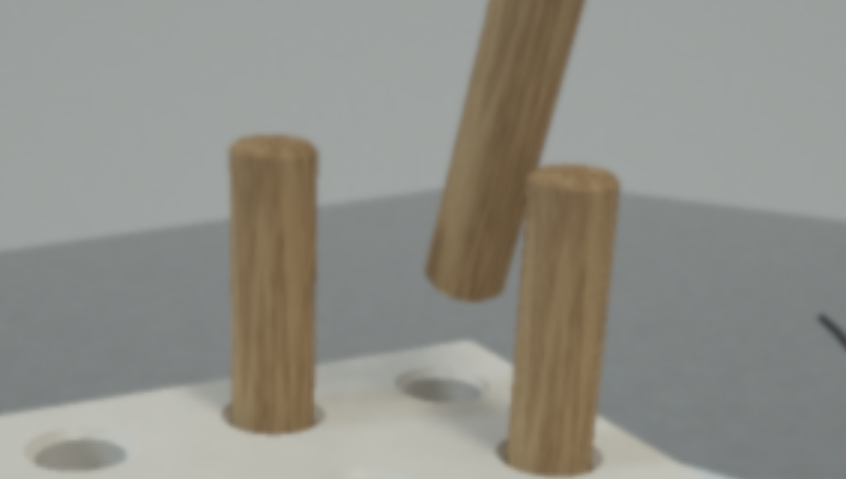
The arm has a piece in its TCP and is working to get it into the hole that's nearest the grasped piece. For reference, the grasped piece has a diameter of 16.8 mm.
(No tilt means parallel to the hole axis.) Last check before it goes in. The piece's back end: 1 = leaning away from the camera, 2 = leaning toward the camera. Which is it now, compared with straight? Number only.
2
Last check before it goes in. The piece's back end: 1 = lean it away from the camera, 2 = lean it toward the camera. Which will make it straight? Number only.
1
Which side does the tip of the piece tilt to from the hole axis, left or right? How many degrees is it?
10° left
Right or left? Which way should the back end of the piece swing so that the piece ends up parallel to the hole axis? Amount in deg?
10° left
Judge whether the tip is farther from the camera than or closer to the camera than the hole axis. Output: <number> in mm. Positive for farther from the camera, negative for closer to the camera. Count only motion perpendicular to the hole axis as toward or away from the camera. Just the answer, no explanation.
-10
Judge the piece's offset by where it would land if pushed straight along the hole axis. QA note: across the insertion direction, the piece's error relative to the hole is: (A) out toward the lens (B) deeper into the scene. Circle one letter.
A
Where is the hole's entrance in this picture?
(442, 384)
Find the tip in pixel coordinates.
(463, 282)
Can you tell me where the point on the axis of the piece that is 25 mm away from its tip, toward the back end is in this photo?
(491, 174)
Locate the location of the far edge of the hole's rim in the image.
(443, 370)
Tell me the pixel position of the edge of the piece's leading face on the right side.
(497, 289)
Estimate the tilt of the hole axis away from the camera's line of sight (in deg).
68
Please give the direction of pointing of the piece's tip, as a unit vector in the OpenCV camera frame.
[-0.20, 0.77, 0.61]
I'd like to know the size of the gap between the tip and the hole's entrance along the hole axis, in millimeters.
27
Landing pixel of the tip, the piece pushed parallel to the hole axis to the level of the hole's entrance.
(456, 402)
